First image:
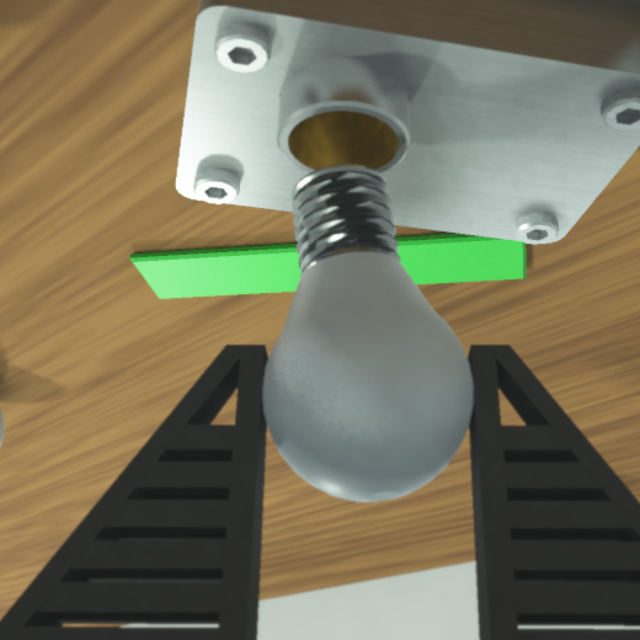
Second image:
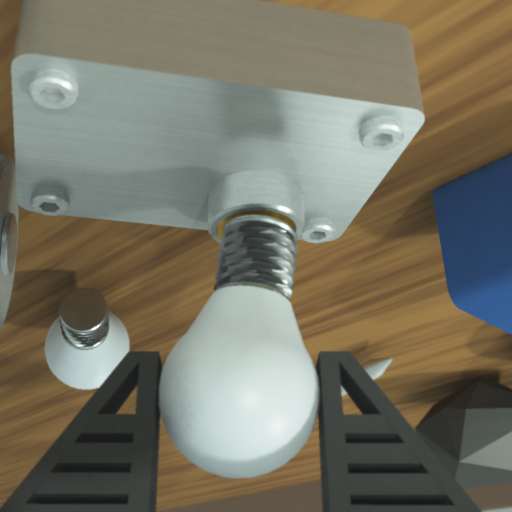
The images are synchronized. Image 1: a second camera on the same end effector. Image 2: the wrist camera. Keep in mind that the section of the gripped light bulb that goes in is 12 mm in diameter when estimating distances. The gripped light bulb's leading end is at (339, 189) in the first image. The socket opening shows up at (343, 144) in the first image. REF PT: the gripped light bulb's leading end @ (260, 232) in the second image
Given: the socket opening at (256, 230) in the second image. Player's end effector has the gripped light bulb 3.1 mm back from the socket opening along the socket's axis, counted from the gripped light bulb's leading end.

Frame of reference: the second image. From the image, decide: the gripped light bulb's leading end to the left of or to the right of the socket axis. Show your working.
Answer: Leading end at (260, 232), socket at (256, 230)
Gap along the axis ≈ 3.1 mm
Pushed straight in, it lands at (260, 215)
Its miss has a component of 4.4 px to the right
Scale that way ≈ 6.24 px/mm
Offset = 4.4 / 6.24 = 0.7 mm
Answer: right
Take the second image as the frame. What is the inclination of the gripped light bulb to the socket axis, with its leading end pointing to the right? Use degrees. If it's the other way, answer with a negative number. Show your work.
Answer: Leading end at (260, 232)
30 mm back along its center line: (234, 423)
If it were straight, that would be at (266, 426)
The difference has a component of 31.4 px to the left
At about 7.34 px/mm, that's 31.4 / 7.34 = 4.3 mm
Its back end leans asin(4.3 / 30) = 8° that way, so its leading end points to the right
Answer: 8
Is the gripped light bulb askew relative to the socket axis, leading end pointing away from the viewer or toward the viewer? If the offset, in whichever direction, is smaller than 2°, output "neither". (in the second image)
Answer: neither
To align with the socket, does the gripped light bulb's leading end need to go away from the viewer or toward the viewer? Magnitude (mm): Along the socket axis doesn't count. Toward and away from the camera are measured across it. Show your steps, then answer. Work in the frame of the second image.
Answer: The second image: leading end at (260, 232), socket at (256, 230)
The first image: leading end at (339, 189), socket at (343, 144)
Let g be the gap along the axis, d the offset away from the second image's camera, and s the offset to the right in the second image
s ≈ 0.7 mm
In the second image it looks 0.4 mm out along the axis: 0.87 g + 0.49 d = 0.4
In the first image it looks 5.4 mm out along the axis: 0.82 g - 0.58 d + 0.04 s = 5.4
Solving: g = 3.2 mm, d = -4.8 mm
Answer: 4.8 mm away
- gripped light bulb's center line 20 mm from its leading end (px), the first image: (360, 342)
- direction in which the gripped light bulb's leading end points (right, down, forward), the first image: [-0.13, -0.84, 0.53]
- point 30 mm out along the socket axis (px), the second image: (261, 413)
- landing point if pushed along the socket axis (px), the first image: (339, 167)
